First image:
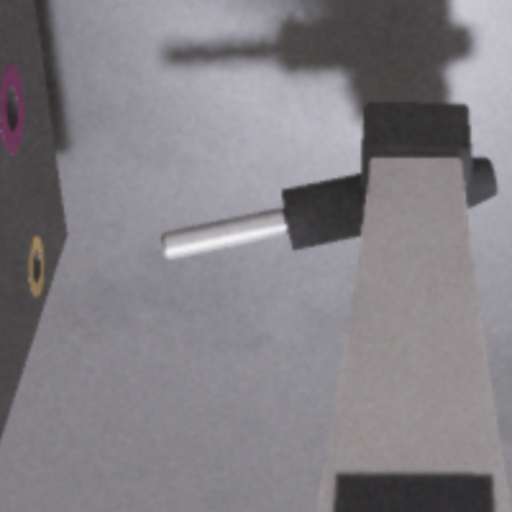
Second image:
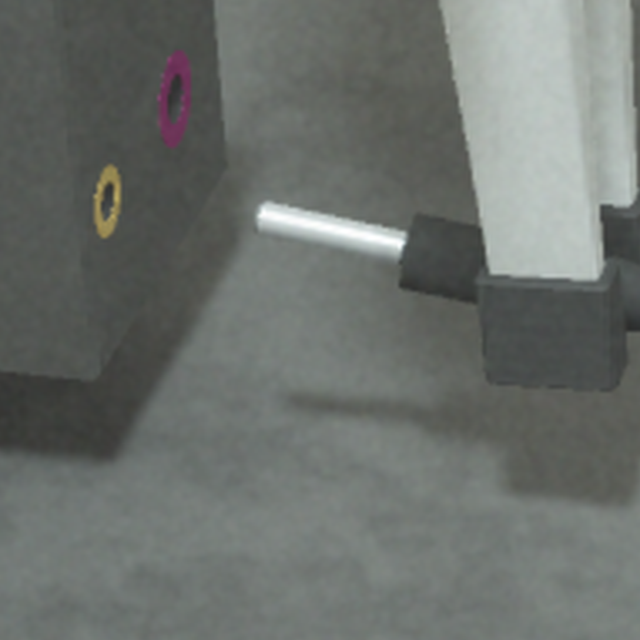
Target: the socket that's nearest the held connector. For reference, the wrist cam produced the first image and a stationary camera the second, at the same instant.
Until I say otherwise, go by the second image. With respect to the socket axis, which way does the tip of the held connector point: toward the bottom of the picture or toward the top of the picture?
up
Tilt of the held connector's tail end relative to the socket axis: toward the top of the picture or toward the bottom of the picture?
down
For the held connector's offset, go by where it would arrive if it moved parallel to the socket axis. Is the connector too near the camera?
No
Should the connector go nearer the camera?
Yes
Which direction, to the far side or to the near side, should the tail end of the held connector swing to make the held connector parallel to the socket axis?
near side
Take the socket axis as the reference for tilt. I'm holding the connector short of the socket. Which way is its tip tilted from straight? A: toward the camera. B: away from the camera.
A
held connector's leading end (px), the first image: (162, 246)
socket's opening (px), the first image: (36, 266)
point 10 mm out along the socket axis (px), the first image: (108, 263)
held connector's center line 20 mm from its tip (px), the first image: (301, 217)
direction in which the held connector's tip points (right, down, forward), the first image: [-0.97, 0.18, -0.18]
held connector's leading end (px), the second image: (256, 217)
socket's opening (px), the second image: (107, 201)
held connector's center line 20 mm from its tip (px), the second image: (425, 254)
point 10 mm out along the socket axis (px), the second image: (189, 209)
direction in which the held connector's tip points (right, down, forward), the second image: [-0.98, -0.21, 0.04]
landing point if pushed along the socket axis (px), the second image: (112, 203)
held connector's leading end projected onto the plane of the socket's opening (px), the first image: (37, 253)
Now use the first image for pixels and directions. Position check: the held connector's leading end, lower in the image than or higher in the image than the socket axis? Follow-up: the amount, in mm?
1.9 mm higher
